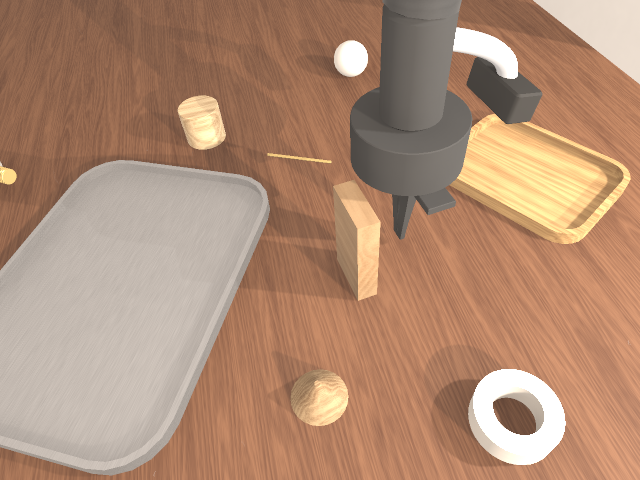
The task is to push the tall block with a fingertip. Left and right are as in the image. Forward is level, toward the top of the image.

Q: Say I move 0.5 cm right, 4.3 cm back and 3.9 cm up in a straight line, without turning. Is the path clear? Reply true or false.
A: true
